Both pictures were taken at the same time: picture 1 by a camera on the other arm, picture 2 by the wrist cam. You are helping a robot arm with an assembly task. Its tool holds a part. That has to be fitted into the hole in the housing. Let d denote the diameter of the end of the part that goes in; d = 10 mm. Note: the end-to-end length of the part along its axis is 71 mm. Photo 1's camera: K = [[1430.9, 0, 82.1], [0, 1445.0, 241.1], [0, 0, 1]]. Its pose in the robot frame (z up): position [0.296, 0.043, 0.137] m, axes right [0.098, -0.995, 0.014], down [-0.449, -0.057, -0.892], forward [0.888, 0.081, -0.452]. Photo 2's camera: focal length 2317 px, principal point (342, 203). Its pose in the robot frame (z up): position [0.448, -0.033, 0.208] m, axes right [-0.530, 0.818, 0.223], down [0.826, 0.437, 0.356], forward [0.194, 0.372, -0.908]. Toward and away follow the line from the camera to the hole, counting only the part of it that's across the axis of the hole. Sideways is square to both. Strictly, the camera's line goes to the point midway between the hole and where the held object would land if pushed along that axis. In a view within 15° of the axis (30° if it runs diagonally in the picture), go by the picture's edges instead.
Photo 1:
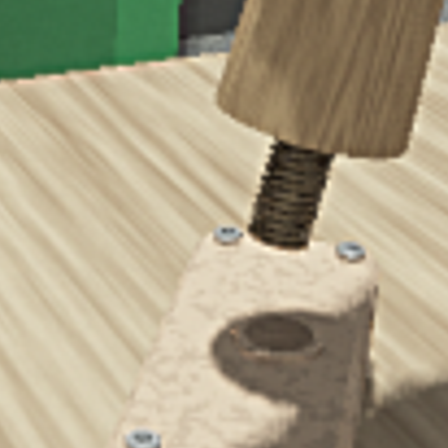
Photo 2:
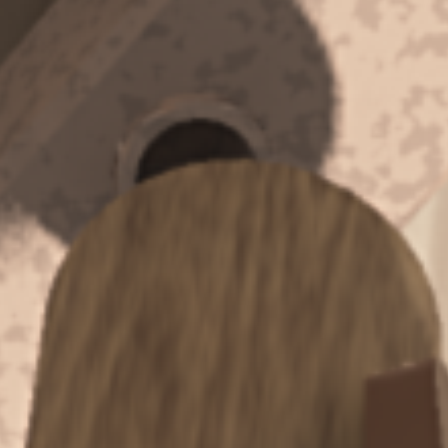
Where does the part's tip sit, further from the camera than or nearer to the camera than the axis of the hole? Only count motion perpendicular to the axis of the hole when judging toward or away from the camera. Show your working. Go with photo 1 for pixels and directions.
Photo 1: tip at (277, 239), hole at (278, 333)
Photo 2: tip at (251, 251), hole at (197, 177)
Let g be the gap along the axis, d the offset away from photo 1's camera, and s the offset to the right in photo 1
s ≈ -1.5 mm
In photo 1 it looks 14.1 mm out along the axis: 0.86 g + 0.5 d = 14.1
In photo 2 it looks 1.4 mm across the axis (right is positive): -0.86 d - 0.51 s = 1.4
Solving: g = 16.8 mm, d = -0.7 mm
Final answer: Nearer
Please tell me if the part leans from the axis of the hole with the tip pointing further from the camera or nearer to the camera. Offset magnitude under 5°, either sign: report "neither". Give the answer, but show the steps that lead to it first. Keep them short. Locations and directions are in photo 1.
If it were straight, the part would be seen about 64° from end-on
It's seen about 71° from end-on
Its back end leans 71 - 64 = 7° further from the camera, so its tip points nearer to the camera
Final answer: Nearer
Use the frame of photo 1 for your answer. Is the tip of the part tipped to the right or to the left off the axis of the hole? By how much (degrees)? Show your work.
Tip at (277, 239)
30 mm back along its center line: (332, 47)
If it were straight, that would be at (293, 48)
The difference has a component of 39.2 px to the right
At about 7.08 px/mm, that's 39.2 / 7.08 = 5.5 mm
Its back end leans asin(5.5 / 30) = 11° that way, so its tip points to the left
Final answer: 11° left
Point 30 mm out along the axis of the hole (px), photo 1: (294, 156)
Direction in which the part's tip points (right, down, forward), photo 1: [-0.22, 0.91, 0.36]
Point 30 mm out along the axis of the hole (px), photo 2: (263, 316)
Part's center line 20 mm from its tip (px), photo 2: (241, 355)
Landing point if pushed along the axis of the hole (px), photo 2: (215, 179)
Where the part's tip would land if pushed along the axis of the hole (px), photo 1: (269, 335)
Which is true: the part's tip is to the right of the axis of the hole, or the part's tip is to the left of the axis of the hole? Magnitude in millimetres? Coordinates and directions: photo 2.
1.4 mm right
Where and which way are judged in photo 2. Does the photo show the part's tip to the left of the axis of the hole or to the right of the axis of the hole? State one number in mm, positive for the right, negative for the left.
+1.4
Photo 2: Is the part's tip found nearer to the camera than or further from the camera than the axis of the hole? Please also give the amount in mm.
0.9 mm further
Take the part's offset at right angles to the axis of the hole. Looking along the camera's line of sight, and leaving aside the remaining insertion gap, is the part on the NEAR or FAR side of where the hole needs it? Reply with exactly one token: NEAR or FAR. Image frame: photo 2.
FAR
